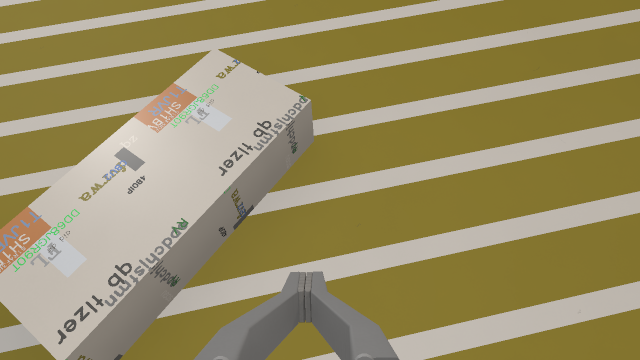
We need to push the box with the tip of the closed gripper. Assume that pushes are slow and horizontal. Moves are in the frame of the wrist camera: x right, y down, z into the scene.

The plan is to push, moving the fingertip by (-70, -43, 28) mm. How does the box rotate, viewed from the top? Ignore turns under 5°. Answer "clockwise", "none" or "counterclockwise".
none
